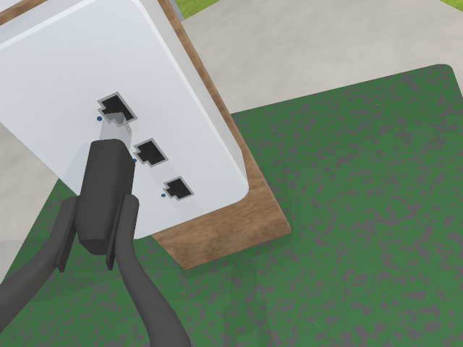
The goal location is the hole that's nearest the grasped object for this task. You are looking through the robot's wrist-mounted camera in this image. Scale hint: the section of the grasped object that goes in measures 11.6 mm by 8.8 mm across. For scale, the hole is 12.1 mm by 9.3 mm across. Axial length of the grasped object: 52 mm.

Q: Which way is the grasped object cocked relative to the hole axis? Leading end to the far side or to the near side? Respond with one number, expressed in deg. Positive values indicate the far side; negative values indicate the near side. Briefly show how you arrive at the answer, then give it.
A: If it were straight, the grasped object would be seen about 36° from end-on
It's seen about 51° from end-on
Its back end leans 51 - 36 = 15° to the far side, so its leading end points to the near side
Answer: -15

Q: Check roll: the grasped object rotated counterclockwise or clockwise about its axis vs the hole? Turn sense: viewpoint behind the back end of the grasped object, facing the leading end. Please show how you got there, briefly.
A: Across its leading end, its midline runs from [108, 123] to [130, 121]
Matched to the hole, that would run from [109, 125] to [129, 119]
So it's rolled about 16° clockwise
Answer: Clockwise

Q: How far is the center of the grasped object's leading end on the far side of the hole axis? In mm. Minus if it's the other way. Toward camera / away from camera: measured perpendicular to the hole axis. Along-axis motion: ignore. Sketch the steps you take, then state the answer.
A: Leading end at [119, 122], hole at [117, 110]
Gap along the axis ≈ 5.8 mm
Pushed straight in, it lands at [120, 114]
Its miss has a component of 3.5 px to the far side
Scale that way ≈ 2.07 px/mm
Offset = 3.5 / 2.07 = 1.7 mm
Answer: 1.7
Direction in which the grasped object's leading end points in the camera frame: [-0.02, -0.83, 0.55]
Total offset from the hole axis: 2.1 mm
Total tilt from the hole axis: 14 degrees
